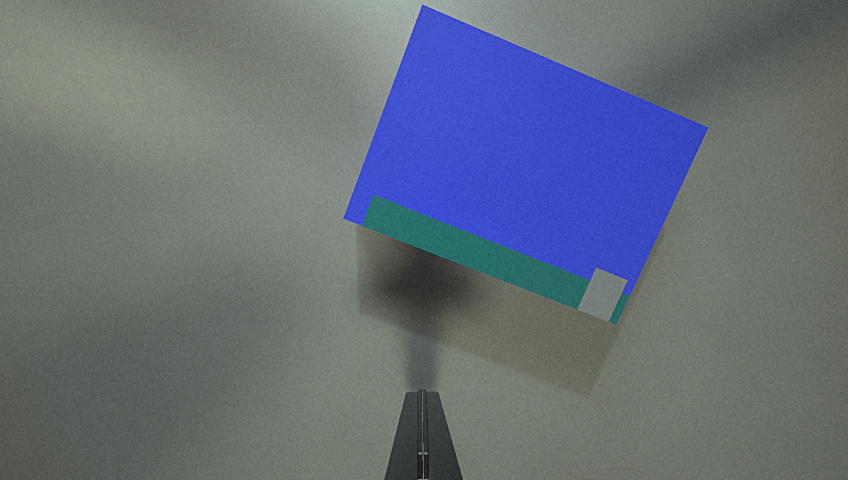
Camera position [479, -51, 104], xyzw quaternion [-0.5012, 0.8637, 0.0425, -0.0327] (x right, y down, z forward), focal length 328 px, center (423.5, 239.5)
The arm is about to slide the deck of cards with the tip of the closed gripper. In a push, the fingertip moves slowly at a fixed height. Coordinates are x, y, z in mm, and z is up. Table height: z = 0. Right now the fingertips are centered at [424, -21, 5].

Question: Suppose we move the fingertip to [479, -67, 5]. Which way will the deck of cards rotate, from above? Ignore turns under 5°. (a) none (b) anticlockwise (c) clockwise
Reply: c

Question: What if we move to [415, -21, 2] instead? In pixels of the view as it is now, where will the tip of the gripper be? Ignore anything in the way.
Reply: [436, 416]

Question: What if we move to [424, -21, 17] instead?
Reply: [422, 423]
